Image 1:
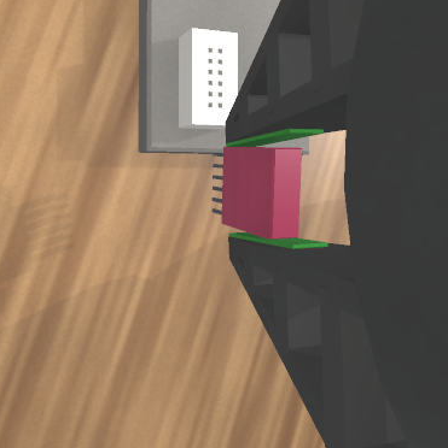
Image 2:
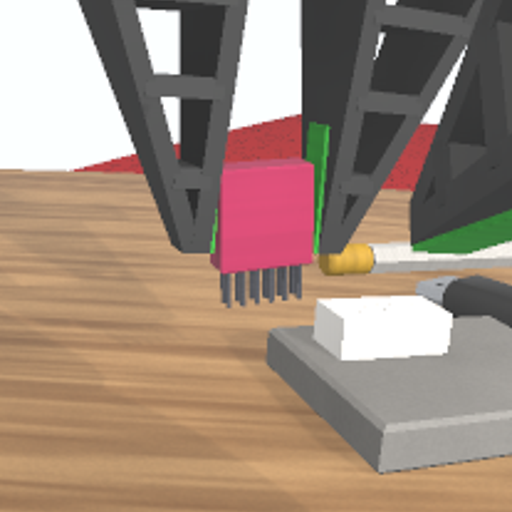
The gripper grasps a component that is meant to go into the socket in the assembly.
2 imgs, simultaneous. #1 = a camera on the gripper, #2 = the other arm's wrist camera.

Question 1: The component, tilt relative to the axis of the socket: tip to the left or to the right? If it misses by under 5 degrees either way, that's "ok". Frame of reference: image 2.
ok
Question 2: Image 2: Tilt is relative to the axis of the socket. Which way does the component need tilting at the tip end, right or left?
Left
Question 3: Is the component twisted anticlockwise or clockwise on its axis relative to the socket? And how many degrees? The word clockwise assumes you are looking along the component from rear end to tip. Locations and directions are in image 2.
anticlockwise, 1 degree
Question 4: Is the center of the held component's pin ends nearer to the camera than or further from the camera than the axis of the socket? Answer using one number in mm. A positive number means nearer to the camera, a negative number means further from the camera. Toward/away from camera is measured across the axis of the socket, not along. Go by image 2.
11
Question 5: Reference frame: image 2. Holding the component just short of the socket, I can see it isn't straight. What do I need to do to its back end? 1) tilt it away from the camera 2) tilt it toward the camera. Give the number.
1
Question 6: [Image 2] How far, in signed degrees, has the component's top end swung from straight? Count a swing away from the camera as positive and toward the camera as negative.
-4°
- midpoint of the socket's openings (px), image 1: (215, 77)
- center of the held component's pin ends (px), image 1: (218, 182)
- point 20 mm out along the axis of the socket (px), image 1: (265, 54)
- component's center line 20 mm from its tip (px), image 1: (274, 191)
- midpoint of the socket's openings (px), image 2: (384, 306)
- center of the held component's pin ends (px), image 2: (261, 300)
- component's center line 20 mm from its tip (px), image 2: (261, 185)
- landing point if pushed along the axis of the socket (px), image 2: (260, 312)
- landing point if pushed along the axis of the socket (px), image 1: (214, 182)
